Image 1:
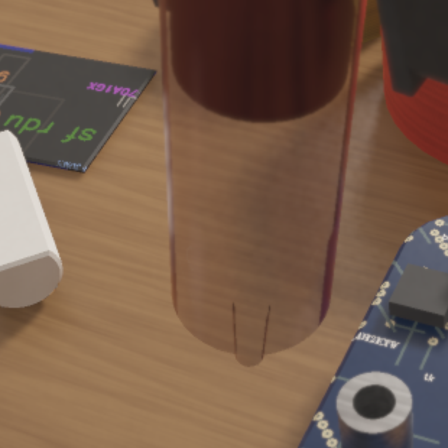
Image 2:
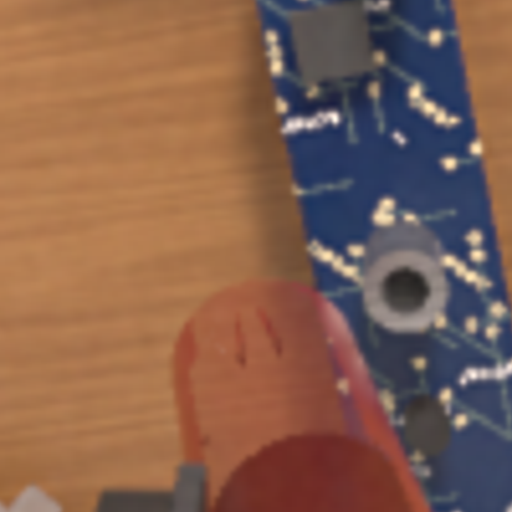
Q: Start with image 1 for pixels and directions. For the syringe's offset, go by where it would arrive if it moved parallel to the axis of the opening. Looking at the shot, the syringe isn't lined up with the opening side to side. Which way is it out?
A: Left

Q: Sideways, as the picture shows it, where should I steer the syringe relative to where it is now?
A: Further right

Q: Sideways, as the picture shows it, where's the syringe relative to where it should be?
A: Too far left

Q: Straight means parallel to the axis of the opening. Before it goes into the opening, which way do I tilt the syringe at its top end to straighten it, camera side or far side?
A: Far side

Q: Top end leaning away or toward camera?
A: toward

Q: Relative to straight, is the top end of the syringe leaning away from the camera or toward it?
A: It leans 6 degrees toward the camera.

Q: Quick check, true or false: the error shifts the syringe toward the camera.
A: False

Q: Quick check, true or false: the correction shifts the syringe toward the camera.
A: True

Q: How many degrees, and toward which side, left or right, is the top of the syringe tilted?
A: 8 degrees, right

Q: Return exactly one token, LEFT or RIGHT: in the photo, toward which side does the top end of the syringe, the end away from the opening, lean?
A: RIGHT
